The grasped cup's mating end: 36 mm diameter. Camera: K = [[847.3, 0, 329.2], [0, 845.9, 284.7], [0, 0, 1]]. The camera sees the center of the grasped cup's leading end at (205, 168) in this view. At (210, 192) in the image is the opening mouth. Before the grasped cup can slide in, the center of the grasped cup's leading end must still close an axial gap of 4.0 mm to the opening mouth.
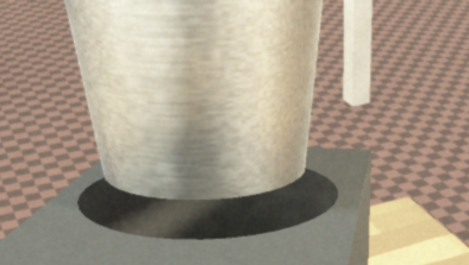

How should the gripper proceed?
It's lined up and straight, so push it straight in.
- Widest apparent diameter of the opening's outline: 261 px
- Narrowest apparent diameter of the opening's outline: 81 px
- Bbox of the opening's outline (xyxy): [77, 157, 338, 239]
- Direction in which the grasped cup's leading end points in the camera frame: [-0.01, 0.91, 0.41]
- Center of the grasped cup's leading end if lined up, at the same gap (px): (209, 171)
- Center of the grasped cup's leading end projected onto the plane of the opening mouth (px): (207, 188)
